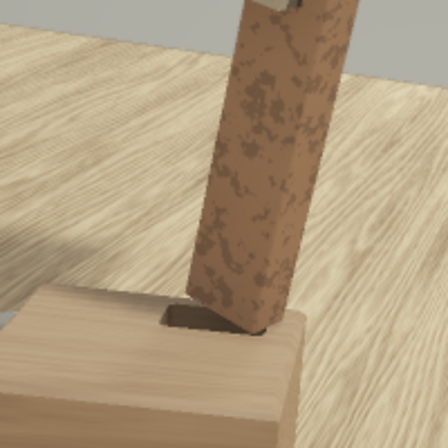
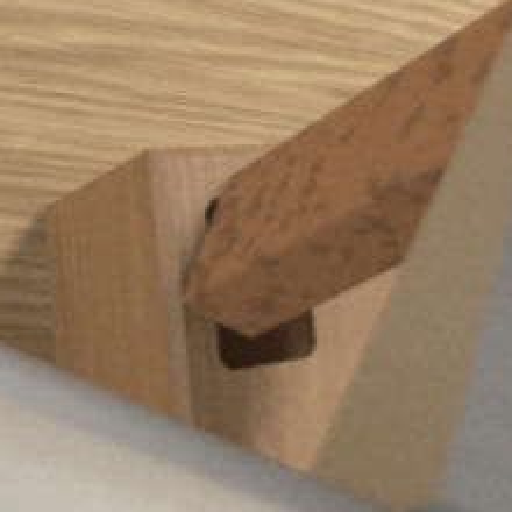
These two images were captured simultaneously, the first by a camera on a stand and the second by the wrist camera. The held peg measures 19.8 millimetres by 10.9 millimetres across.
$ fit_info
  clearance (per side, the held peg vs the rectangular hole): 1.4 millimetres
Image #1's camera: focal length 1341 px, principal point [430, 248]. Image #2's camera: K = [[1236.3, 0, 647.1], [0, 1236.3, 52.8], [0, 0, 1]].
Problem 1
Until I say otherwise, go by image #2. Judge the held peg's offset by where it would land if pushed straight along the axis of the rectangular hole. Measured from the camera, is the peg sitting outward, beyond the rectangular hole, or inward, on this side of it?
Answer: Inward

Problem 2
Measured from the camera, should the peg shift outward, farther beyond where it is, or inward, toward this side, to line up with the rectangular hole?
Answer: Outward

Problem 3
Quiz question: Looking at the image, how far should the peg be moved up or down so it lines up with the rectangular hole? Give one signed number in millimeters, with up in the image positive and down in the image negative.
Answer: -3.9 mm

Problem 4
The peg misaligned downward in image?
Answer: No

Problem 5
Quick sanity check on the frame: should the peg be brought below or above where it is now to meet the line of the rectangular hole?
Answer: Below

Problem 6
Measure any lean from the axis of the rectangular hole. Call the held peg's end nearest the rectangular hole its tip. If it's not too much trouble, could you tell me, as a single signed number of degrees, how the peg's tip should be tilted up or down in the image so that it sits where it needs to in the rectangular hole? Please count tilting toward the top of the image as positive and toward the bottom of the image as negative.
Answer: +6°

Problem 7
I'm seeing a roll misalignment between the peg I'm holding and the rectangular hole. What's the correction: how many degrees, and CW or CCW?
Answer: 31° CCW

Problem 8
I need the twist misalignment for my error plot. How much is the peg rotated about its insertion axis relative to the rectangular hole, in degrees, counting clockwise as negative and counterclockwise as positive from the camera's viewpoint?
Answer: -31°

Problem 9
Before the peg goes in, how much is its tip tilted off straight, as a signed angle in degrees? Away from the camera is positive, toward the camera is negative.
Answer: -10°

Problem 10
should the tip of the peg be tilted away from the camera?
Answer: yes

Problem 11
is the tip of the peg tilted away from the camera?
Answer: no
